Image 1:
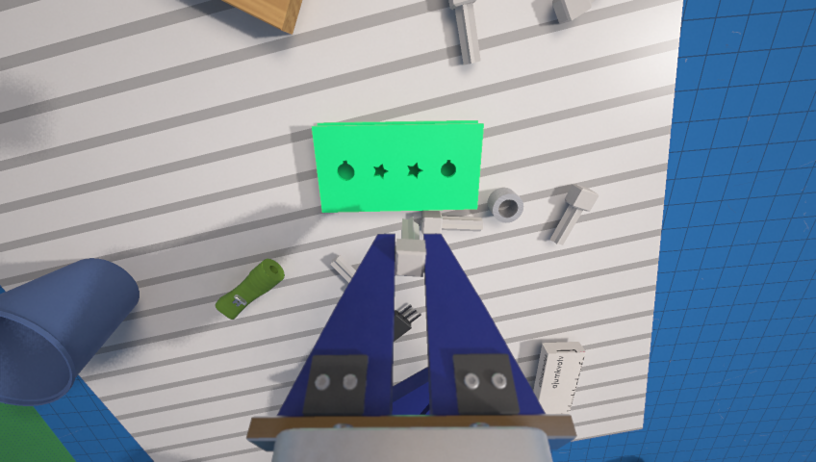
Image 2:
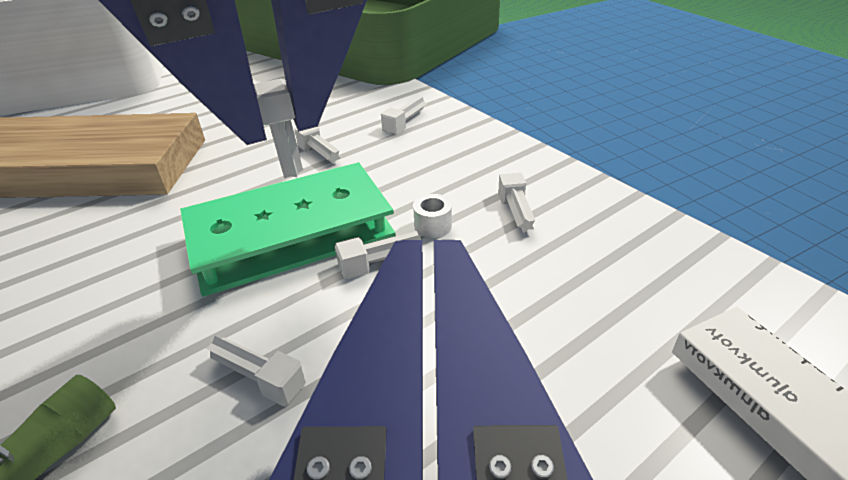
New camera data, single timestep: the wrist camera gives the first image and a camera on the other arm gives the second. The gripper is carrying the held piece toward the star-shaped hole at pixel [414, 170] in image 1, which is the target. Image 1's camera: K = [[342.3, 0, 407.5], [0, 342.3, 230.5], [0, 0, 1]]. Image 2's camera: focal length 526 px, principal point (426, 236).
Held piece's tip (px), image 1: (409, 223)
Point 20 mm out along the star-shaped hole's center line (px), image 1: (416, 181)
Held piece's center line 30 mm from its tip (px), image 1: (409, 256)
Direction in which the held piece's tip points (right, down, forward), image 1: [0.00, -0.45, 0.89]
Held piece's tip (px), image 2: (292, 172)
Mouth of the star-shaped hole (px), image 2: (302, 204)
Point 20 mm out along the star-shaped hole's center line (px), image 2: (294, 167)
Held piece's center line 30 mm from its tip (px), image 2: (274, 104)
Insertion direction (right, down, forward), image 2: [0.03, 0.78, 0.63]
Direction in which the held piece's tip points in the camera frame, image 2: [0.05, 0.74, 0.67]
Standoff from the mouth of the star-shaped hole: 29 mm
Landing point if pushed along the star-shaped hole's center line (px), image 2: (304, 229)
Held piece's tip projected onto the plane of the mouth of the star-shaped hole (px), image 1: (407, 203)

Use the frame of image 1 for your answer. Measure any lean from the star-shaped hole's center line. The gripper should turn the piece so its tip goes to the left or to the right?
So the tip goes to the left.

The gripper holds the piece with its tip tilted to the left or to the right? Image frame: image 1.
The tip is tilted to the right.

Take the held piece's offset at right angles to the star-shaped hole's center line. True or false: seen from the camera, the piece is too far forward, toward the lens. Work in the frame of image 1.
False

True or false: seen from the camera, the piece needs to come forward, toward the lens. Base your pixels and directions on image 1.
True

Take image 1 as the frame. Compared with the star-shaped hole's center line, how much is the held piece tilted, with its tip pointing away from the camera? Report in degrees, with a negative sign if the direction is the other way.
-2
